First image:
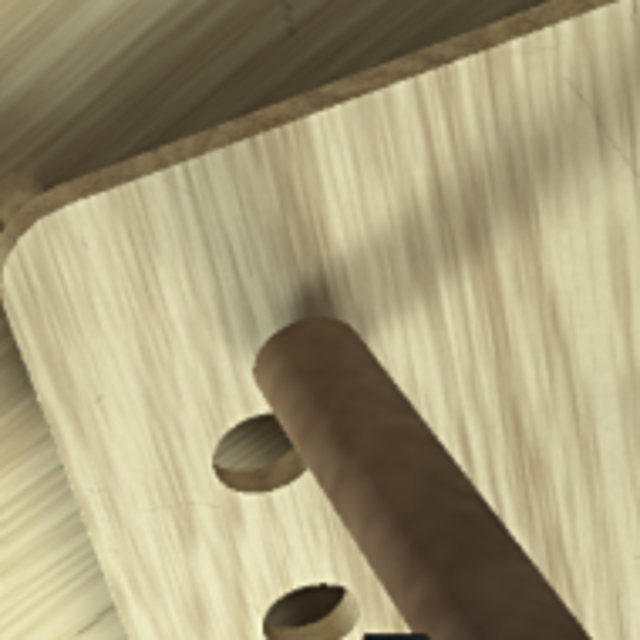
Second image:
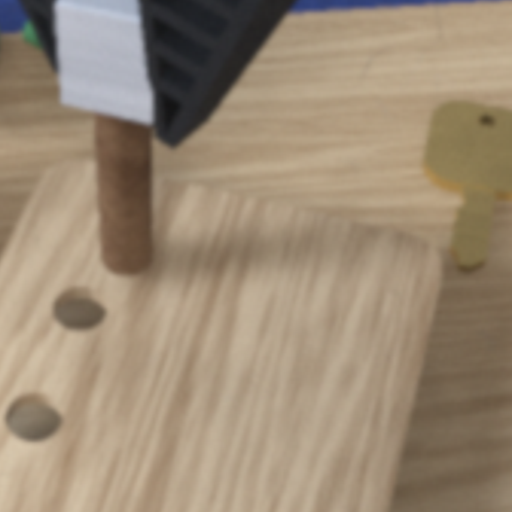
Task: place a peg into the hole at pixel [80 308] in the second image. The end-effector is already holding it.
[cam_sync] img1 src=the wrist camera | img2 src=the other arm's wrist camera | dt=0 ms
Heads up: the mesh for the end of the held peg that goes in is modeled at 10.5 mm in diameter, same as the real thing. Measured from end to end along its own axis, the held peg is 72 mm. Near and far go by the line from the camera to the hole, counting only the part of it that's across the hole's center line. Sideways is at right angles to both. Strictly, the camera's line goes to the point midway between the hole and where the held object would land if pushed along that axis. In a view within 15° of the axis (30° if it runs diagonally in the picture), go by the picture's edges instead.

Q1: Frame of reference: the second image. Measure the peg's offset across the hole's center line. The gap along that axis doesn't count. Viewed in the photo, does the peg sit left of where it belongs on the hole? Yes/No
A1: No
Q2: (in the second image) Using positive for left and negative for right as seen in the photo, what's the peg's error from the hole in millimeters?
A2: -10 mm
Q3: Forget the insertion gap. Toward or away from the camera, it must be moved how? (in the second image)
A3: Toward the camera
